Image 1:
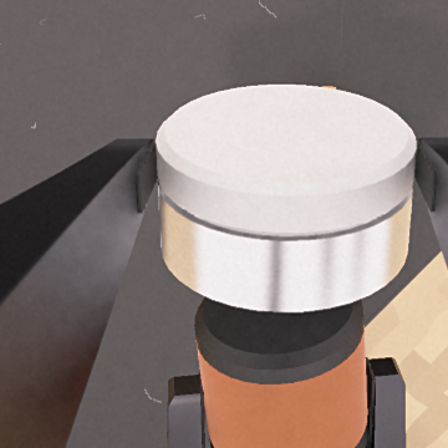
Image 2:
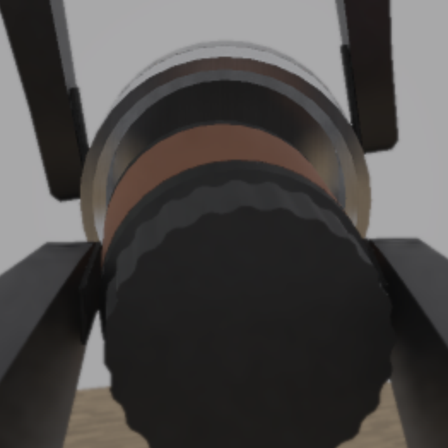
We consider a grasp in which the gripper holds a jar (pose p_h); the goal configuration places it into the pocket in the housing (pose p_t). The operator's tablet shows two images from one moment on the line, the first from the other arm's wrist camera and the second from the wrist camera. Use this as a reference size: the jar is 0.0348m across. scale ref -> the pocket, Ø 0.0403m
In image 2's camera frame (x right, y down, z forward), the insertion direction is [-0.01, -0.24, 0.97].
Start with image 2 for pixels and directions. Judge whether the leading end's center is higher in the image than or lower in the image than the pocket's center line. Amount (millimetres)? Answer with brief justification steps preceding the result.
Leading end at (218, 230), pocket at (225, 202)
Gap along the axis ≈ 15.8 mm
Pushed straight in, it lands at (219, 203)
Its miss has a component of 1.3 px down in the image
Scale that way ≈ 5.84 px/mm
Offset = 1.3 / 5.84 = 0.2 mm
Answer: 0.2 mm lower

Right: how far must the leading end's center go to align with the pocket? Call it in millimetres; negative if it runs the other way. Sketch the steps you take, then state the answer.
Leading end at (218, 230), pocket at (225, 202)
Gap along the axis ≈ 15.8 mm
Pushed straight in, it lands at (219, 203)
Its miss has a component of 6.5 px left
Scale that way ≈ 6.02 px/mm
Offset = 6.5 / 6.02 = 1.1 mm
Answer: 1.1

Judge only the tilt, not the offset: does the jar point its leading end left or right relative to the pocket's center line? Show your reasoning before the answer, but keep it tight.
Leading end at (218, 230)
30 mm back along its center line: (236, 294)
If it were straight, that would be at (216, 295)
The difference has a component of 20.0 px right
At about 7.84 px/mm, that's 20.0 / 7.84 = 2.6 mm
Its tail end leans asin(2.6 / 30) = 5° that way, so its leading end points left
Answer: Left

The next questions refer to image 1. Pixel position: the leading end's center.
(278, 304)

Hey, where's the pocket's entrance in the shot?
(284, 238)

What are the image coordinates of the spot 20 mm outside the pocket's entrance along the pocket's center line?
(283, 322)

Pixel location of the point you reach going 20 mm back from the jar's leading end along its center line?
(284, 382)

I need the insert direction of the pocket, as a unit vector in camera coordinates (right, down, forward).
[0.03, -0.92, -0.38]

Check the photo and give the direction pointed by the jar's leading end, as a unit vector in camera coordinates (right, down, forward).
[-0.06, -0.92, -0.39]

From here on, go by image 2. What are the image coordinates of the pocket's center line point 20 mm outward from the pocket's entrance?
(225, 236)

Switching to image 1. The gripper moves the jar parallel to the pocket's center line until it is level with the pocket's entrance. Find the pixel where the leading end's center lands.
(279, 238)

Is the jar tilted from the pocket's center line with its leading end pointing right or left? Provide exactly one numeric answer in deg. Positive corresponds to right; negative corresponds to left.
-5

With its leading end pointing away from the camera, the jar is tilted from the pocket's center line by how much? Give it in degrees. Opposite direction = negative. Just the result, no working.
-1

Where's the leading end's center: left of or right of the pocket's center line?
Left

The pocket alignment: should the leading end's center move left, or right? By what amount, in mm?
1.1 mm right
